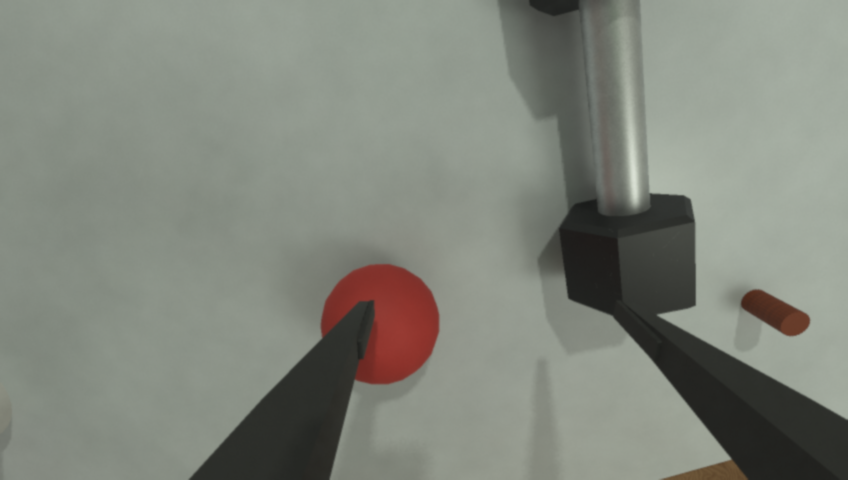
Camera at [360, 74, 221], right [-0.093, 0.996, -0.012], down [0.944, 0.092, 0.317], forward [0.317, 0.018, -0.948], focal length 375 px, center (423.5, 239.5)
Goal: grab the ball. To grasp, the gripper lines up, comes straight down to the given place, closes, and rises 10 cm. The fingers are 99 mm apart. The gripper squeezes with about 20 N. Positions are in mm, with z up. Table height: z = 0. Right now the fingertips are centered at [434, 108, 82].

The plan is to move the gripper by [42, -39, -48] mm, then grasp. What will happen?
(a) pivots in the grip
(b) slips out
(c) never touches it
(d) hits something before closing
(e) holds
e

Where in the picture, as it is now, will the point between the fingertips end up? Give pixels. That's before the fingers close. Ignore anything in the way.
[400, 325]

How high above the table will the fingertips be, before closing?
34 mm

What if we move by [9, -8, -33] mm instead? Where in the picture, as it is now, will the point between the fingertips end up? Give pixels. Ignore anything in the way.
[463, 291]

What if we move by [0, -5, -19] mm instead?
[476, 287]

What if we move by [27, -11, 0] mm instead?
[459, 361]
